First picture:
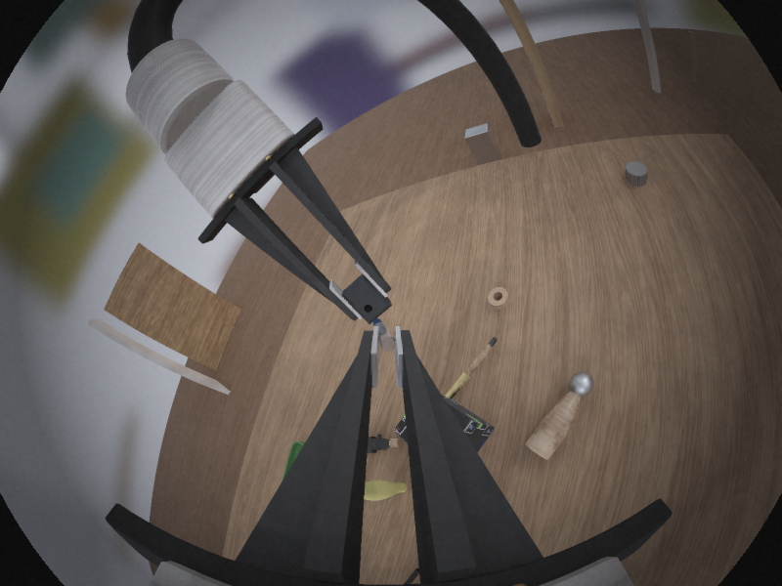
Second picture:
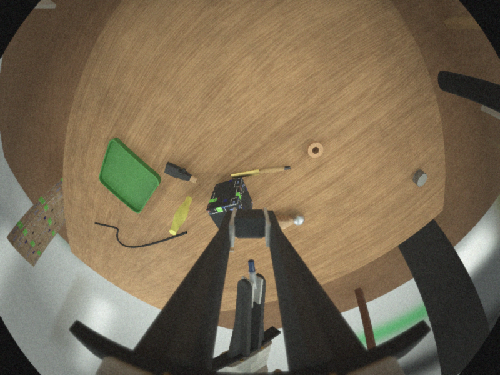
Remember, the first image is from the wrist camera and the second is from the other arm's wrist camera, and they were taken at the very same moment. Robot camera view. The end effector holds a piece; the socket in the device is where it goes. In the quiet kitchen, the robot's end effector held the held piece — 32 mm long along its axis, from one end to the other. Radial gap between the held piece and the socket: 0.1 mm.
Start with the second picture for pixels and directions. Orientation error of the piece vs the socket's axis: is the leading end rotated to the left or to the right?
left

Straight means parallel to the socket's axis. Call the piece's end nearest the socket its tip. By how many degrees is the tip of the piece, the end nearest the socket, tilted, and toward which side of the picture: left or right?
5.6° to the left

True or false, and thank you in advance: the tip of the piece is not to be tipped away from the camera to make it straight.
False

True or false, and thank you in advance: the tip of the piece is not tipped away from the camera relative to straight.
True

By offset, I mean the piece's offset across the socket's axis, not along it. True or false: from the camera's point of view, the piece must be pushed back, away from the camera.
False

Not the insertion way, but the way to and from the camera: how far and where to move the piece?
3.4 mm closer to the camera

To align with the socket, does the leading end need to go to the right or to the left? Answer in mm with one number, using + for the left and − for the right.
3.9

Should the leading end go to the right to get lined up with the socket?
no
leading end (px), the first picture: (377, 322)
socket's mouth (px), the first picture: (368, 308)
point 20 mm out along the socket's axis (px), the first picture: (368, 317)
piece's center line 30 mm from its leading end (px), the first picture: (387, 342)
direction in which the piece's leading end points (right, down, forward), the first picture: [-0.21, -0.22, 0.95]
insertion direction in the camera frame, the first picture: [-0.09, -0.22, 0.97]
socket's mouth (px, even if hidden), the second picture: (246, 230)
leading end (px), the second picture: (251, 260)
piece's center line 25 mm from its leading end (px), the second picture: (253, 281)
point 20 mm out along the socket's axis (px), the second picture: (246, 252)
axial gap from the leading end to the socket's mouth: 30.2 mm
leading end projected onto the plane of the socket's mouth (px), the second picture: (251, 229)
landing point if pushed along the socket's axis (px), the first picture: (375, 308)
